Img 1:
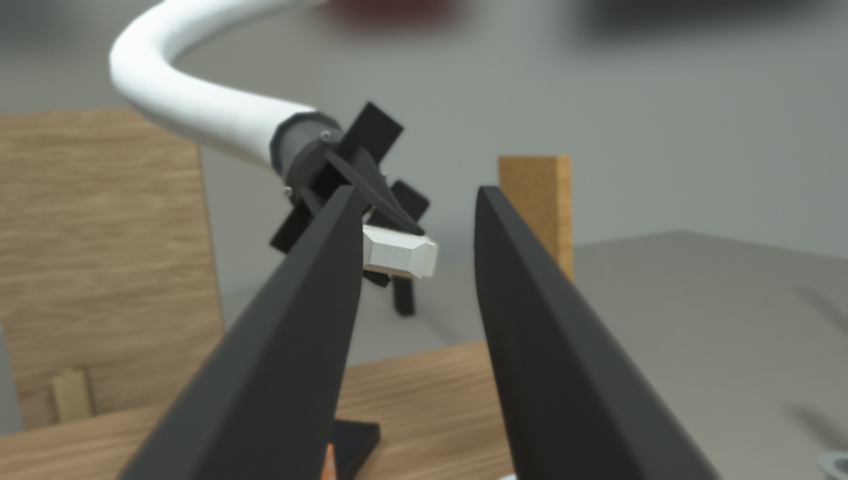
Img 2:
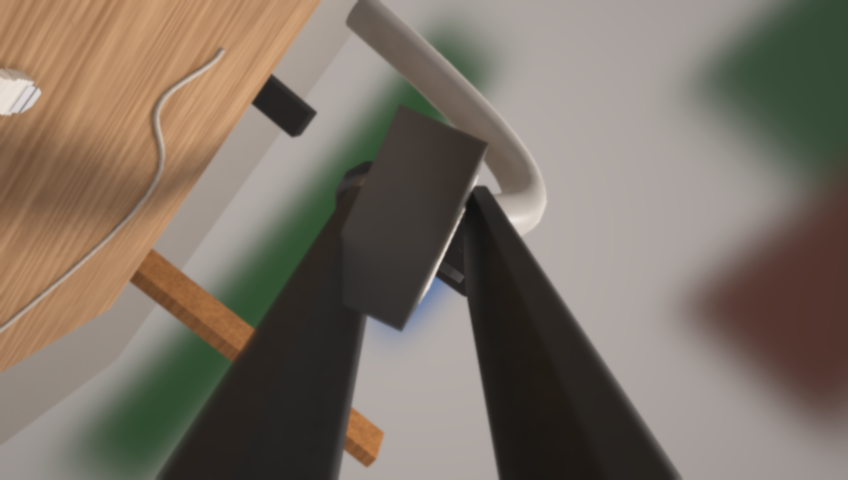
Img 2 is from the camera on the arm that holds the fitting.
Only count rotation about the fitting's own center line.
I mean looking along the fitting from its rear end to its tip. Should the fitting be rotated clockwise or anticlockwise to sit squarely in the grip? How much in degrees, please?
24.8° anticlockwise

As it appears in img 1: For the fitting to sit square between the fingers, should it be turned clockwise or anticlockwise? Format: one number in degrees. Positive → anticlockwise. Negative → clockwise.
-24.8

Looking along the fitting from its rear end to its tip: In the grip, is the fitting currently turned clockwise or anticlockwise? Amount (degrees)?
24.8° clockwise

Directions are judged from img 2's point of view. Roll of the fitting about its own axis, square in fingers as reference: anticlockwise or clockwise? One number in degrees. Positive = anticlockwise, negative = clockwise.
-24.8
